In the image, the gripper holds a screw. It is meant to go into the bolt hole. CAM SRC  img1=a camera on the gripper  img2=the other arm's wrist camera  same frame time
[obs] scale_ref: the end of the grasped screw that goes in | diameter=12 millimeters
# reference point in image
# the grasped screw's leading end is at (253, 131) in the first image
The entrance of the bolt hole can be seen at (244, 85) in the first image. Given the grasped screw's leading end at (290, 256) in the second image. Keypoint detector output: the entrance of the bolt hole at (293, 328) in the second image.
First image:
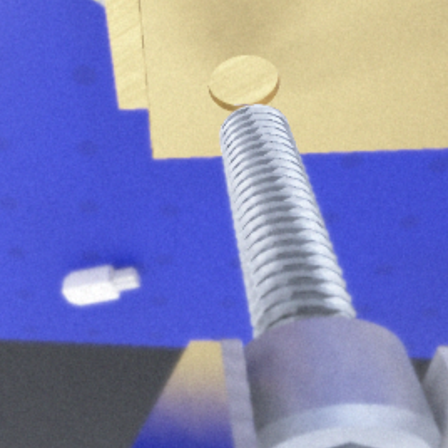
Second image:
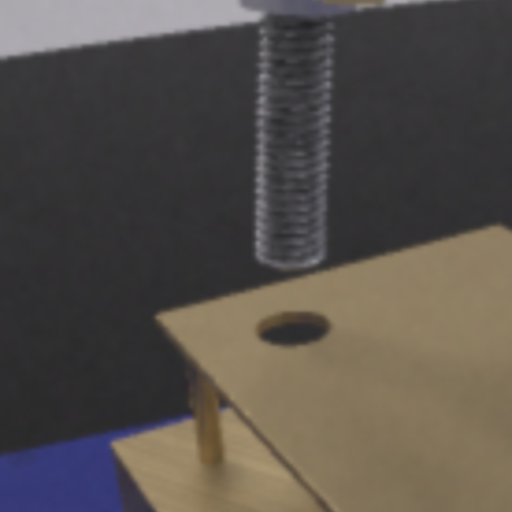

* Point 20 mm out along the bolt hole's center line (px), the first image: (257, 159)
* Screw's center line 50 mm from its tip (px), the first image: (335, 442)
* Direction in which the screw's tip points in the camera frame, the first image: [0.00, -0.57, 0.82]
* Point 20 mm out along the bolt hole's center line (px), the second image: (285, 221)
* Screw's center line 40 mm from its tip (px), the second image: (297, 21)
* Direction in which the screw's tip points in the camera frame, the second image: [-0.06, 0.95, 0.32]
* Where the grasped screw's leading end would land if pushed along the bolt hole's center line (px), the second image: (295, 327)
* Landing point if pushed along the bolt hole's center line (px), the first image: (244, 83)

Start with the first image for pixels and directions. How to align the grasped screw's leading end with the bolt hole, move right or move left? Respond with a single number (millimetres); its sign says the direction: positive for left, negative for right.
0.1

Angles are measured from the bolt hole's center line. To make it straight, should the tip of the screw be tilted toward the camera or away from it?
The tip should be tilted 4.5° toward the camera.

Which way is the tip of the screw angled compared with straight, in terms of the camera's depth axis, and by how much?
Away from the camera, 4.5°

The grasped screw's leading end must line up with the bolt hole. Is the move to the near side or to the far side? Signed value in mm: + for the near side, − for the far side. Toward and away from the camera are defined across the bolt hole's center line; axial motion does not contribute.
-0.4

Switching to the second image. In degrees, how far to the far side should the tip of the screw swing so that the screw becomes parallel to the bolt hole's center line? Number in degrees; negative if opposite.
0.5
